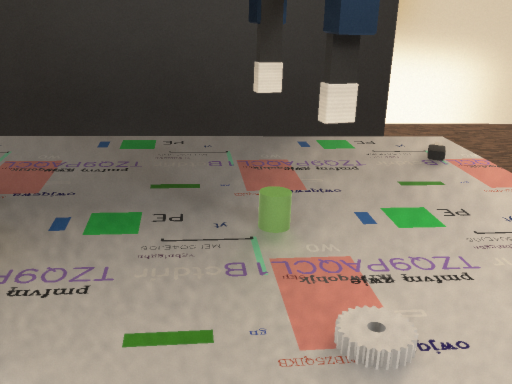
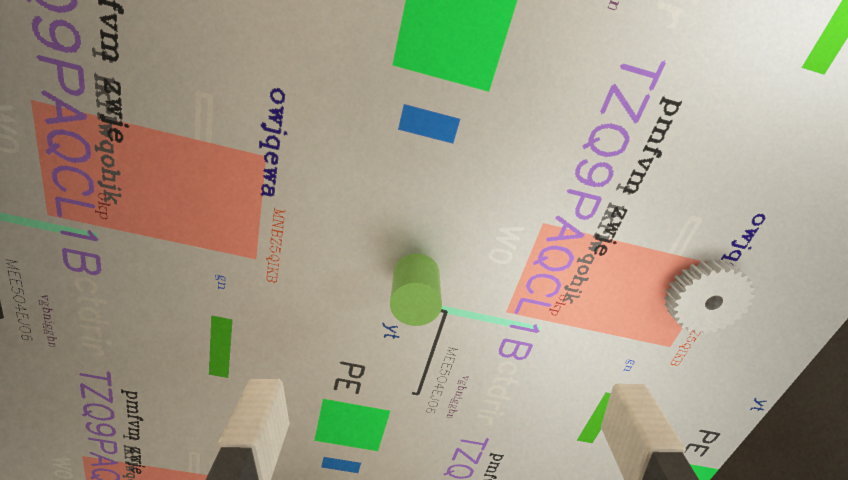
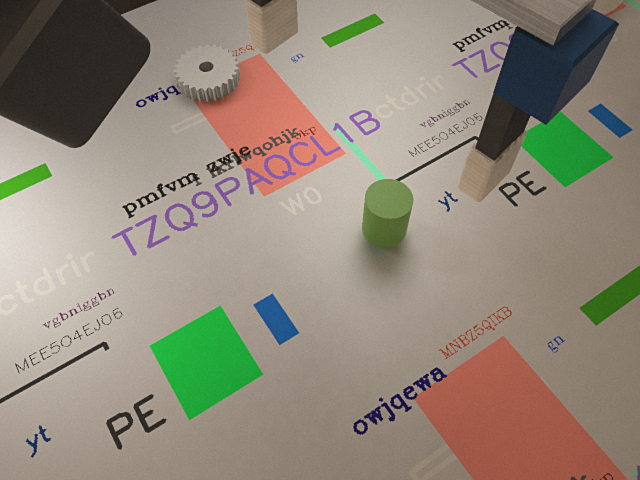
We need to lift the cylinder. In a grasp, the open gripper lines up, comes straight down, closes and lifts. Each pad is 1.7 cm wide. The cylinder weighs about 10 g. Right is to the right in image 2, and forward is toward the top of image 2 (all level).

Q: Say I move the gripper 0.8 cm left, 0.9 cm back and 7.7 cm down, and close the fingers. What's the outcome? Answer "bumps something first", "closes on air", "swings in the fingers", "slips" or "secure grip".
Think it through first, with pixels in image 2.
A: Open fingertips: [318, 290] and [523, 293]
Their height above the table: 1.5 cm
Way in: clear.
The fingers overlap it by 1.2 cm from their tips.
Width at the pads: 2.2 cm
Once gripped, the pads press on it head-on.
Weight: about 10 g
Center of mass: [416, 288], 0.1 cm horizontally from the middle of where it's gripped
The pads can hold that.
Answer: secure grip
